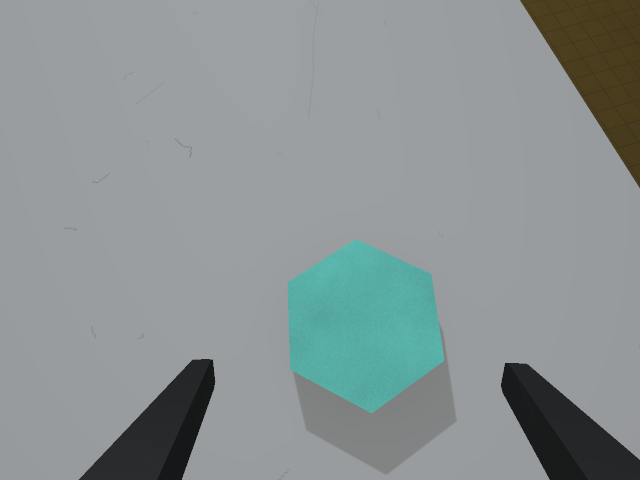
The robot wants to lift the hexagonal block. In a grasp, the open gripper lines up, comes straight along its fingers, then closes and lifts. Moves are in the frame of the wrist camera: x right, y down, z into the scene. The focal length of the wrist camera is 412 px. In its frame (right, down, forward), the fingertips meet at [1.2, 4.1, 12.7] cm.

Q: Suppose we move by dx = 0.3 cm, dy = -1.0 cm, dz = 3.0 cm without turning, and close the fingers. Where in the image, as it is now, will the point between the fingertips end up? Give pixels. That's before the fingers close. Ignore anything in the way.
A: [358, 319]

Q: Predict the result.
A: The fingers miss it, and close on air.

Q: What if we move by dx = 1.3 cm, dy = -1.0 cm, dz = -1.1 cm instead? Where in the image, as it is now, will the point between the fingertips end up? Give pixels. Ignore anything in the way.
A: [408, 349]

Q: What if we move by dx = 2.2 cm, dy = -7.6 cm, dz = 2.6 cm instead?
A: [411, 145]
